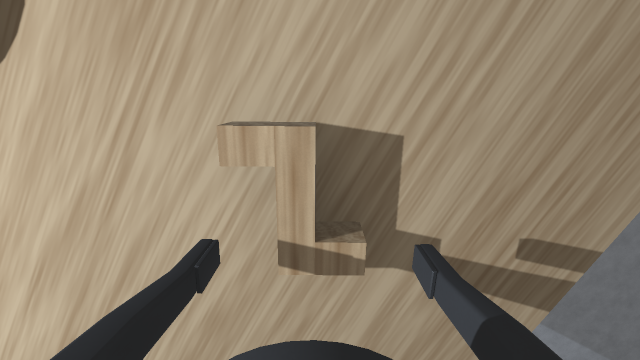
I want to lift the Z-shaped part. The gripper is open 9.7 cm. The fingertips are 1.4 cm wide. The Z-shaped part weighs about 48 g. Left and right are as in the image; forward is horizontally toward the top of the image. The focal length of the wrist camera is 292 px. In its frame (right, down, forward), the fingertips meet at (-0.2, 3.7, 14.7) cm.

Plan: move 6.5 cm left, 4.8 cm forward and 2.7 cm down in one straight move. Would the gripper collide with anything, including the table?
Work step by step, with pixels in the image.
Path of the gripper's tip: (316, 253) to (198, 150)
Height above the table: 4.1 cm to 1.4 cm
After 6.6 cm, a finger hits the Z-shaped part at (314, 190).
Answer: Yes.

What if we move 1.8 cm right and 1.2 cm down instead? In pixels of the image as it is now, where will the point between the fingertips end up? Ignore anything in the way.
(350, 242)

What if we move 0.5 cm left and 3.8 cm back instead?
(308, 316)

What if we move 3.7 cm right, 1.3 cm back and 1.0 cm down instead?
(384, 266)

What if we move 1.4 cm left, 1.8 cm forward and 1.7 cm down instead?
(290, 208)
